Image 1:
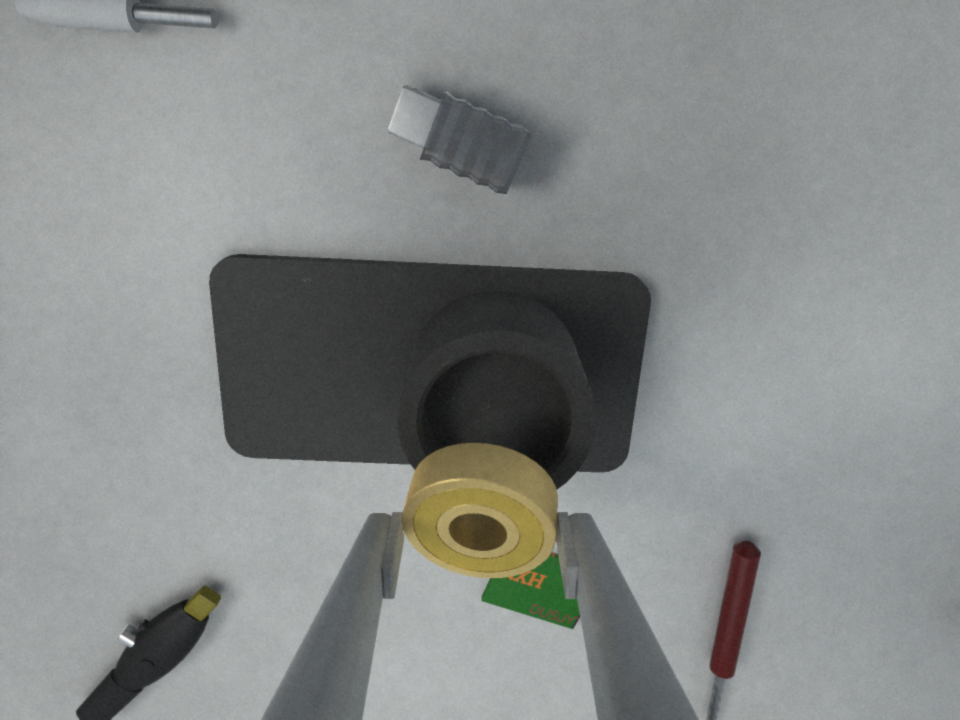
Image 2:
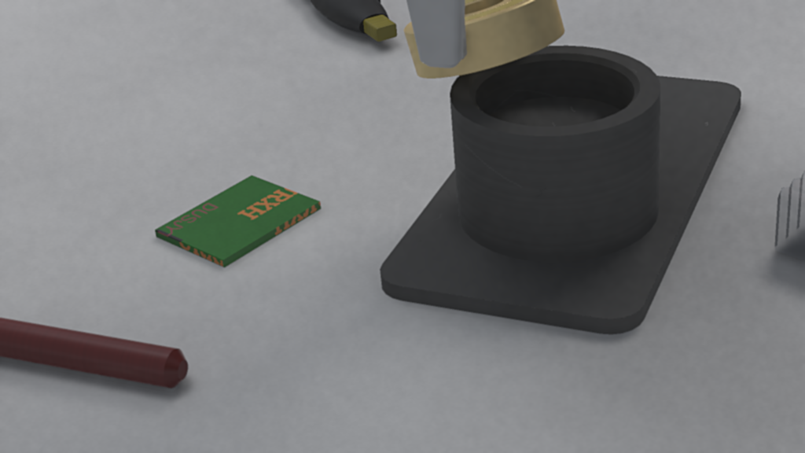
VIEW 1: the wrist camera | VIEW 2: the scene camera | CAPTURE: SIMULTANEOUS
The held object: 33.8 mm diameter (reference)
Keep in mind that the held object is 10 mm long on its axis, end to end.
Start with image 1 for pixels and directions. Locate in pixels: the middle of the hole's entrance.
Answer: (496, 424)
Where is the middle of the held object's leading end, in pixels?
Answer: (483, 495)
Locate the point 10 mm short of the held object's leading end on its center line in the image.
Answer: (478, 531)
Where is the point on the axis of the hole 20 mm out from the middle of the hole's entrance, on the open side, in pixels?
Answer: (499, 470)
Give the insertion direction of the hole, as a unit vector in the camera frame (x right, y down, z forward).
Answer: [0.00, -0.38, 0.93]
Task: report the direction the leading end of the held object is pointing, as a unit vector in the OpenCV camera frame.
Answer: [0.13, -0.61, 0.78]
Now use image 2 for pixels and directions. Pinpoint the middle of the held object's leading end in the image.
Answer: (490, 51)
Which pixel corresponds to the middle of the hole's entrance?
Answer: (554, 87)
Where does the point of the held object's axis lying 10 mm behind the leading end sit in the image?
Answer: (477, 8)
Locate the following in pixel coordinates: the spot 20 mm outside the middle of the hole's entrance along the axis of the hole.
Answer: (551, 1)
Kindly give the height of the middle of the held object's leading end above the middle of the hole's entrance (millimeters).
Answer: 6.1 mm
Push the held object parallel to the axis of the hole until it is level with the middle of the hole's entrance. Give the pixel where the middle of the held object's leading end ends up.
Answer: (491, 77)
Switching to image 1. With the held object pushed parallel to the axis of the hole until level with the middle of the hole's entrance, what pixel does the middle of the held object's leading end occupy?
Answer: (483, 481)
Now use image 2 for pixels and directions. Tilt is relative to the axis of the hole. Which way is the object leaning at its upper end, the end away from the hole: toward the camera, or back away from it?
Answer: Back away from it
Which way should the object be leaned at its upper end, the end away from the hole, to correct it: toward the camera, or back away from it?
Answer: Toward the camera
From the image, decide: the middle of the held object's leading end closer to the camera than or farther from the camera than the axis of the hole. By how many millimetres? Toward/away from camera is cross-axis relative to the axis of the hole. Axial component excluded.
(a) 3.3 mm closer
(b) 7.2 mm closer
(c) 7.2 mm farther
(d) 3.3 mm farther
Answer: c
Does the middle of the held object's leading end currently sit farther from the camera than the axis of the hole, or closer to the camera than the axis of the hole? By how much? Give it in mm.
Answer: Farther, 7.2 mm
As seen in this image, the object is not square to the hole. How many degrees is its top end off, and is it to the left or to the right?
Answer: 13.1 degrees, to the left
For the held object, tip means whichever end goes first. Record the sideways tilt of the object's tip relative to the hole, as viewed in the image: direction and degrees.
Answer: Right, 13.1°
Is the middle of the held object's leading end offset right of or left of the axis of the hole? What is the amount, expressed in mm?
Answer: Left, 13.6 mm
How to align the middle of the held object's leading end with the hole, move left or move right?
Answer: Right
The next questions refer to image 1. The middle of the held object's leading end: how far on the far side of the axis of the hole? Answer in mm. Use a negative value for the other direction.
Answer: +15.0
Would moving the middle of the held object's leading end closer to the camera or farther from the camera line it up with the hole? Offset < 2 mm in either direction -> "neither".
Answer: Closer
